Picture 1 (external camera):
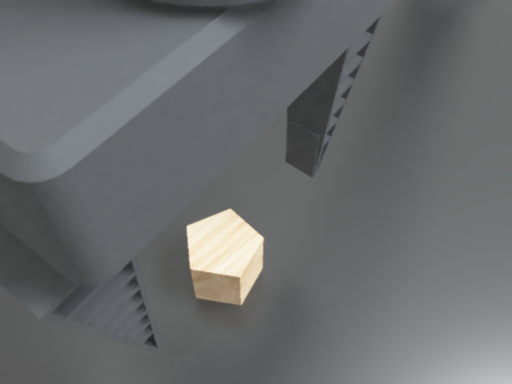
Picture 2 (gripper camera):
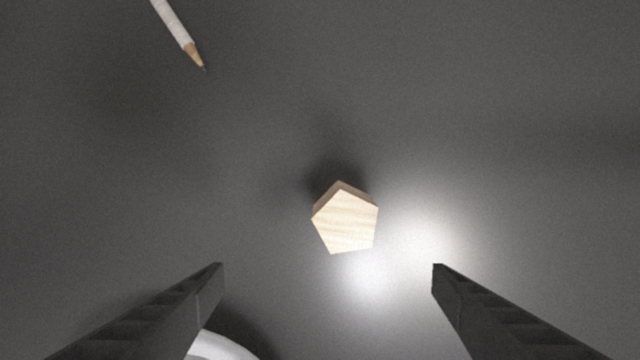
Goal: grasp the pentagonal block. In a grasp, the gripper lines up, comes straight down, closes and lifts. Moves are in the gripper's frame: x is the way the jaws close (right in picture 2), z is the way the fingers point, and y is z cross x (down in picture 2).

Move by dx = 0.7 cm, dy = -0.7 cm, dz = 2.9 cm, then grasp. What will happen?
The fingers miss it, and close on air.

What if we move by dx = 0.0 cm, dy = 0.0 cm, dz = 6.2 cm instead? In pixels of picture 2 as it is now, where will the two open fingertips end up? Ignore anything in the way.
(255, 233) and (399, 233)
